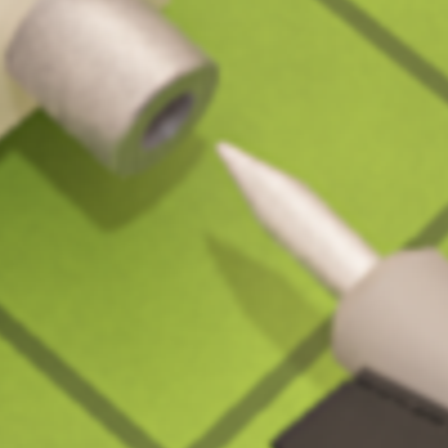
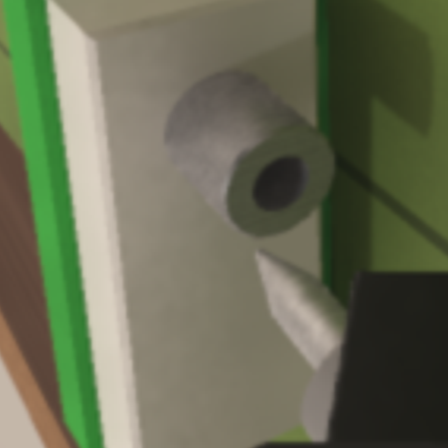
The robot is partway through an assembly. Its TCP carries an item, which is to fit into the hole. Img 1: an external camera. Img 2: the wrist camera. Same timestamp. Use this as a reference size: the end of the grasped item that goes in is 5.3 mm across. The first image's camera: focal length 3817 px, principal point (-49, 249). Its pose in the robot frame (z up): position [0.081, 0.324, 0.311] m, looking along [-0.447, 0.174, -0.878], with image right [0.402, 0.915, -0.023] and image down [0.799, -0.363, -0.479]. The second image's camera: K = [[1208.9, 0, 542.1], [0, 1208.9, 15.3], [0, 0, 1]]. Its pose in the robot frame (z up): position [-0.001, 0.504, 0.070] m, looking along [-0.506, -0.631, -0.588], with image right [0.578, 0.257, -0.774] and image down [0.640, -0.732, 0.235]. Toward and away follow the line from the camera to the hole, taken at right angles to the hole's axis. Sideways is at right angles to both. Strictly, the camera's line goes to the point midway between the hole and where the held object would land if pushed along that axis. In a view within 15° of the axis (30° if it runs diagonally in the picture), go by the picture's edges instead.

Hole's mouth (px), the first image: (167, 120)
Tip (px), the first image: (220, 146)
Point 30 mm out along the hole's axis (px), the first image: (410, 343)
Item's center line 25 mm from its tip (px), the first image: (421, 339)
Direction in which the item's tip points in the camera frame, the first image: [-0.64, -0.65, 0.40]
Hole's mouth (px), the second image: (281, 183)
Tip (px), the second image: (258, 251)
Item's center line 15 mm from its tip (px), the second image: (333, 343)
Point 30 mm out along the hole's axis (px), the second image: (445, 344)
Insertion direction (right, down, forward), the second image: [-0.63, -0.38, 0.68]
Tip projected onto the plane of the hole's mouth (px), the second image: (224, 214)
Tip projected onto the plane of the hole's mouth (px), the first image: (159, 90)

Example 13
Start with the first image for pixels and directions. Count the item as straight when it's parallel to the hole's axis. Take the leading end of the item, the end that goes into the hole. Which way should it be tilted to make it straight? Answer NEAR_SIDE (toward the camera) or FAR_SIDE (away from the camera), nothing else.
NEAR_SIDE

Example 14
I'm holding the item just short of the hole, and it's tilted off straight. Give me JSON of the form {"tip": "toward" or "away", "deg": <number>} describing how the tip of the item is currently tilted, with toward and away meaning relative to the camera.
{"tip": "away", "deg": 2}

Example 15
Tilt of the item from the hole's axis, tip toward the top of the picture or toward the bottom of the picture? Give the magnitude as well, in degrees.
Up, 1°

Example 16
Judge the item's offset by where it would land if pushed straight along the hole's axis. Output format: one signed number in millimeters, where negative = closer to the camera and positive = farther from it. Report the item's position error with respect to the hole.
-6.5

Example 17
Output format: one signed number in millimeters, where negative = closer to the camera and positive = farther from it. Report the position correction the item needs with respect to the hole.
6.5

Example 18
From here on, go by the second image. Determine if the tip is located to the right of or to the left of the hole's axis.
Left

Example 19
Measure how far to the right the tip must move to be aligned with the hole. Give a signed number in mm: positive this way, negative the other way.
6.2

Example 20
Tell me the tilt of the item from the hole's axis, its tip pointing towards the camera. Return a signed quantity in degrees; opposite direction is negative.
1
